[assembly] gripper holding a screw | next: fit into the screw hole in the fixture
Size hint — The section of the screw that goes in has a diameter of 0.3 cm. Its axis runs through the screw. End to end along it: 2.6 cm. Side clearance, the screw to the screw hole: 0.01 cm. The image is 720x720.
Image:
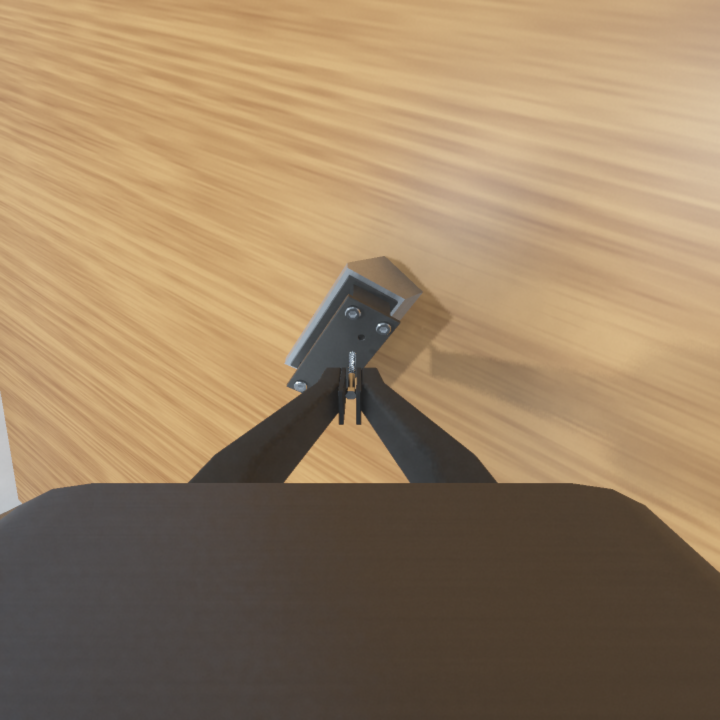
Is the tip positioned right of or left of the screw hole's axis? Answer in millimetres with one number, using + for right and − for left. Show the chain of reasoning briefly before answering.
Tip at (352, 353), screw hole at (361, 337)
Gap along the axis ≈ 7.6 mm
Pushed straight in, it lands at (352, 343)
Its miss has a component of 8.7 px left
Scale that way ≈ 2.18 px/mm
Offset = 8.7 / 2.18 = 4.0 mm
=> -4.0
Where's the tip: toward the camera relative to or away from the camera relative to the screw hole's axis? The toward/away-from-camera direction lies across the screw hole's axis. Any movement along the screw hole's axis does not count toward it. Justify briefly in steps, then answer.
Tip at (352, 353), screw hole at (361, 337)
Gap along the axis ≈ 7.6 mm
Pushed straight in, it lands at (352, 343)
Its miss has a component of 6.1 px away from the camera
Scale that way ≈ 1.74 px/mm
Offset = 6.1 / 1.74 = 3.5 mm
=> Away
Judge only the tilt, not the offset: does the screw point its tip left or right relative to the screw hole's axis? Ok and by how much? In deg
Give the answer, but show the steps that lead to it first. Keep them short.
Tip at (352, 353)
20 mm back along its center line: (351, 384)
If it were straight, that would be at (351, 384)
The difference has a component of 0.4 px left
At about 2.43 px/mm, that's 0.4 / 2.43 = 0.2 mm
Its rear end leans asin(0.2 / 20) = 1° that way, so its tip points right
=> Right, 1°
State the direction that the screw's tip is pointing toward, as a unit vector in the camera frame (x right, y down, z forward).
[0.01, -0.64, 0.77]
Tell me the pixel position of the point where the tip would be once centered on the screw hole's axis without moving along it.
(361, 347)
